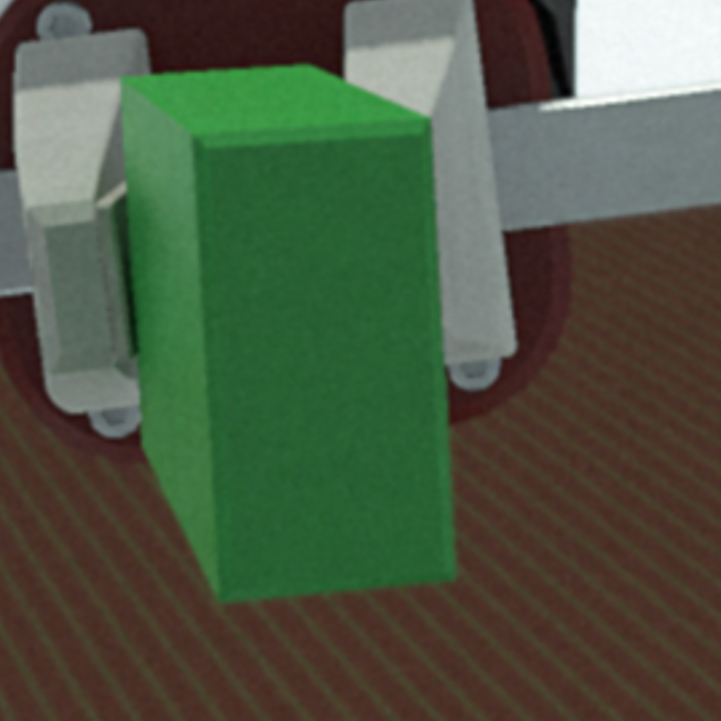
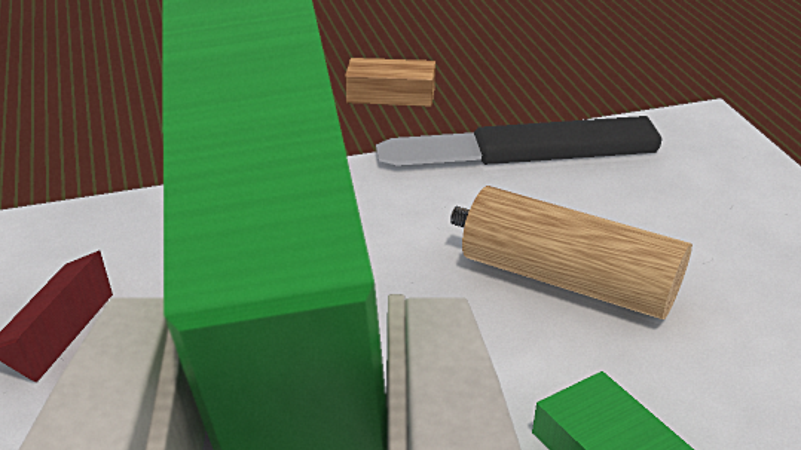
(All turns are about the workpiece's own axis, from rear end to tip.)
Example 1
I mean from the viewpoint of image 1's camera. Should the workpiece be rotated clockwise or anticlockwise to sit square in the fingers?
Anticlockwise

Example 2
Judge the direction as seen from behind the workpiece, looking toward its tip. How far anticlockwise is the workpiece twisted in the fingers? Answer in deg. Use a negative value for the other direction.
+4

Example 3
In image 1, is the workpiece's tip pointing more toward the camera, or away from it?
Toward

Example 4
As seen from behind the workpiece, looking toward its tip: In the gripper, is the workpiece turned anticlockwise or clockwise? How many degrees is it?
Anticlockwise, 4°
